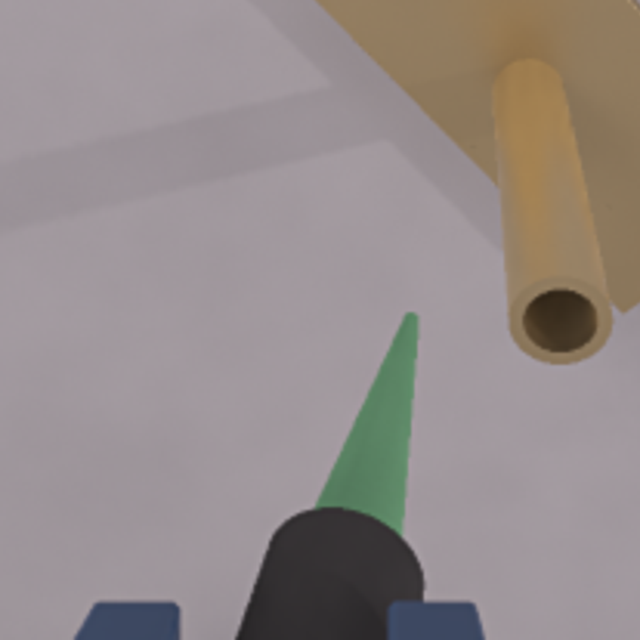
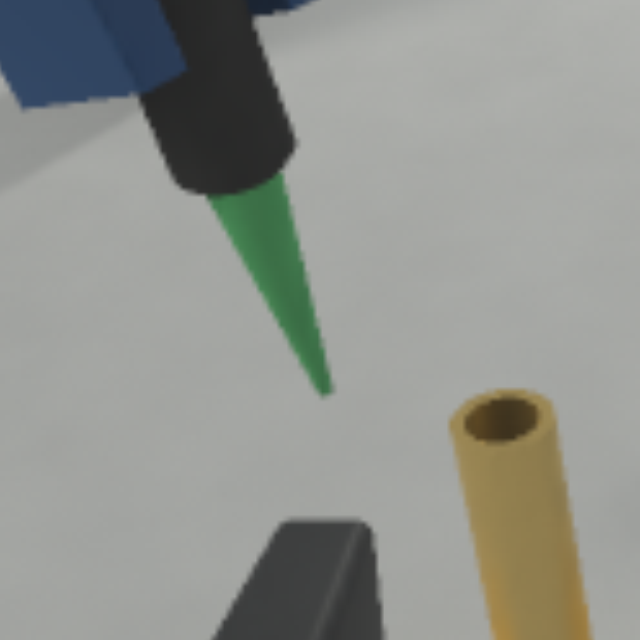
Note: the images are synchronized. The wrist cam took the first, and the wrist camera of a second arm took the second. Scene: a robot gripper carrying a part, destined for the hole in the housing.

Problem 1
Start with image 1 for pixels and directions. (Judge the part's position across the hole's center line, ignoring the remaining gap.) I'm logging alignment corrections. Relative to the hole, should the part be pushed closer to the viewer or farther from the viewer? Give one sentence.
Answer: It should be pushed farther from the viewer.
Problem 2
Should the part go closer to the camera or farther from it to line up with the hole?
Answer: Farther
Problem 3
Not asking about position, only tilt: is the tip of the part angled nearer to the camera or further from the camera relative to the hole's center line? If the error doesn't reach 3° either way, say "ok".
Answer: ok
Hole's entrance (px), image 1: x=560, y=321
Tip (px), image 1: x=411, y=319
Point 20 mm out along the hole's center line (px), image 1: x=574, y=416
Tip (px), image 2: x=325, y=391
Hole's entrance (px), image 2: x=502, y=419
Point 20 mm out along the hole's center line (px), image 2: x=481, y=309
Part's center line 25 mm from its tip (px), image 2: x=271, y=253
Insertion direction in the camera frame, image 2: [0.07, 0.77, 0.64]
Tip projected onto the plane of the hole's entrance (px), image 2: x=347, y=480
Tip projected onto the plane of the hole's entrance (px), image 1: x=416, y=250
